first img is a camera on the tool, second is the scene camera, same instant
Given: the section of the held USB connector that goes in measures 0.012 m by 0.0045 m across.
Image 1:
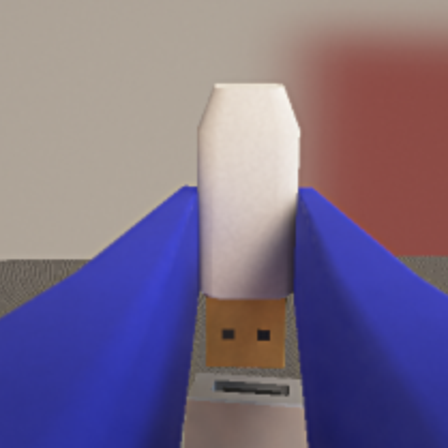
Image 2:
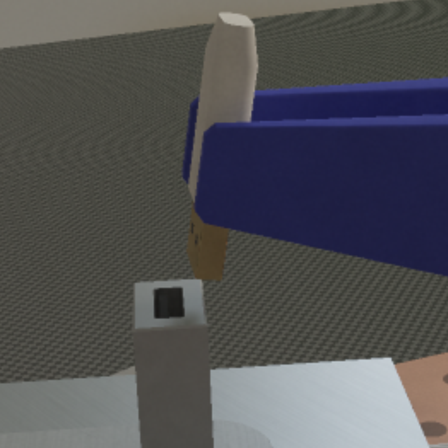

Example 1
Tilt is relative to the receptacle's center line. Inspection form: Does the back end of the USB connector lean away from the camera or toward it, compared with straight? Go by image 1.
The back end leans 9.4° toward the camera.

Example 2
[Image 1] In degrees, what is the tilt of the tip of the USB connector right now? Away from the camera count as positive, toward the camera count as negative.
+9.4°

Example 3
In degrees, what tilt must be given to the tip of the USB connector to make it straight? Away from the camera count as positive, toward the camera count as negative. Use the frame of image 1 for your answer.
-9.4°

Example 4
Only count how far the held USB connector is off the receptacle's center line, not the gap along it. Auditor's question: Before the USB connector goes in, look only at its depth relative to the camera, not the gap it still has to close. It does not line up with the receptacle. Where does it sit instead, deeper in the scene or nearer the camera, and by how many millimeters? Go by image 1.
Nearer the camera, 6.2 mm

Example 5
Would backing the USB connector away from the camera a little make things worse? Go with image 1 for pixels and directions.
No

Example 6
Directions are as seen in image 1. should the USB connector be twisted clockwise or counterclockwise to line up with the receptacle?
clockwise

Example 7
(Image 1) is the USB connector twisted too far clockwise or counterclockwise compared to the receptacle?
counterclockwise

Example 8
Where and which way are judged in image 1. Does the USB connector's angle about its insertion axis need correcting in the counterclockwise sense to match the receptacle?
No.

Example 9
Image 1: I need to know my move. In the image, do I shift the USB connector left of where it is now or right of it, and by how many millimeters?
Right of it, 1.1 mm
